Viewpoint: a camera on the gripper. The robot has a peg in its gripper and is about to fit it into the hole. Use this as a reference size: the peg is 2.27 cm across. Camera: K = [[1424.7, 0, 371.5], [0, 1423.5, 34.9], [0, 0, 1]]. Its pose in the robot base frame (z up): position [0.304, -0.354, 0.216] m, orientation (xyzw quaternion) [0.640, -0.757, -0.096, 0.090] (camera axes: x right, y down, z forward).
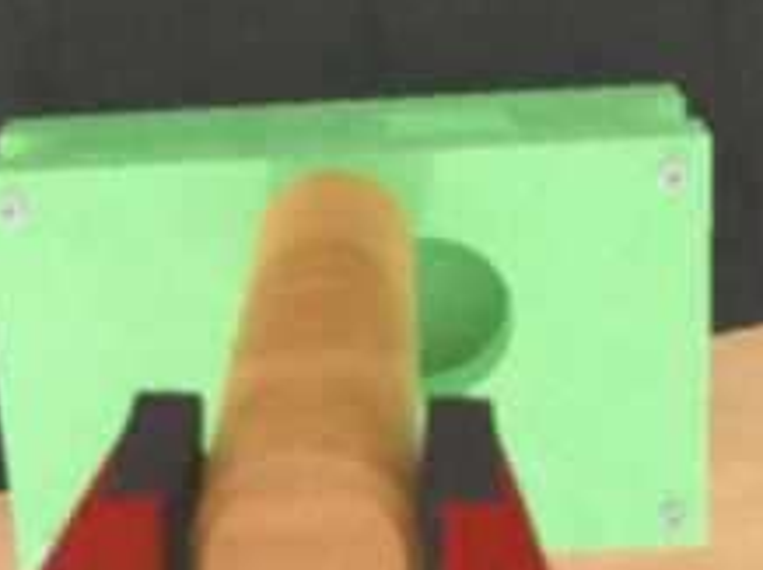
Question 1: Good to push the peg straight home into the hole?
Not yet. Shift the peg 12.3 mm right and 13.7 mm away from the camera. Then guide it straight in.
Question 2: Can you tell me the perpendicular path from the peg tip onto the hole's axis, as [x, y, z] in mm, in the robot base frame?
[-15.1, -10.5, 0.0]
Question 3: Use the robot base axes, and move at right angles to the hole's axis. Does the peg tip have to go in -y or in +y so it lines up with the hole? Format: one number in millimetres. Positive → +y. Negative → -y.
-10.5
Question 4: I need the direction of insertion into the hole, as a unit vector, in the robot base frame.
[0.00, 0.00, -1.00]
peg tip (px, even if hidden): (335, 240)
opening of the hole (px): (423, 320)
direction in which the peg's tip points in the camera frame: [0.01, -0.29, 0.96]
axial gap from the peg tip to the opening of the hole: 0.7 mm
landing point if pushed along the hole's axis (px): (335, 238)
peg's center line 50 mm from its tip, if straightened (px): (330, 421)
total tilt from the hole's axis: 2°
